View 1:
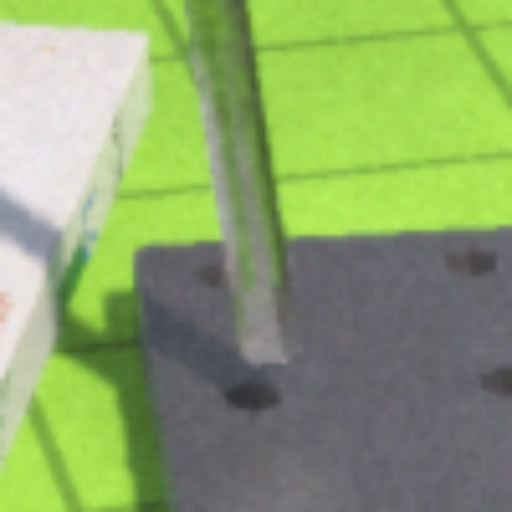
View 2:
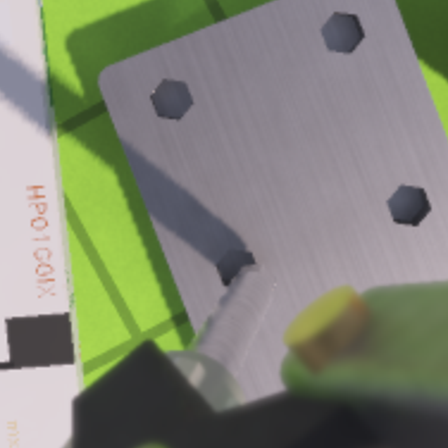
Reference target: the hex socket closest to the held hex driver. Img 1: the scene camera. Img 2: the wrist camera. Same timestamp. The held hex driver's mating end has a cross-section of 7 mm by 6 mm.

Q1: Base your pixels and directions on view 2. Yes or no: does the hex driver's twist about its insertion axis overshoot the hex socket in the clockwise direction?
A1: No
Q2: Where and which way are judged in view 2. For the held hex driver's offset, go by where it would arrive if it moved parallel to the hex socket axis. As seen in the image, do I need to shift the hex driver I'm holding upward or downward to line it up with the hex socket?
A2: upward
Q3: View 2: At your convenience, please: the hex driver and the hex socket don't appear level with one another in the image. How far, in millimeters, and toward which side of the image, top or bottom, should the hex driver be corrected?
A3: Toward the top, 1 mm
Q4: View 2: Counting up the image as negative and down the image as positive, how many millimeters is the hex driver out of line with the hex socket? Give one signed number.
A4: +1 mm
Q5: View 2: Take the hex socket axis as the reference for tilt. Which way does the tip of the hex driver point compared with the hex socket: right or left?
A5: Right
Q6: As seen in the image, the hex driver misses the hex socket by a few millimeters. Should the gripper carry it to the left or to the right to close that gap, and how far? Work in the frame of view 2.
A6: To the left, 3 mm
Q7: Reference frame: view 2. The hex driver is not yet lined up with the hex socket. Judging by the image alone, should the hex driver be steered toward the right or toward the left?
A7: Toward the left
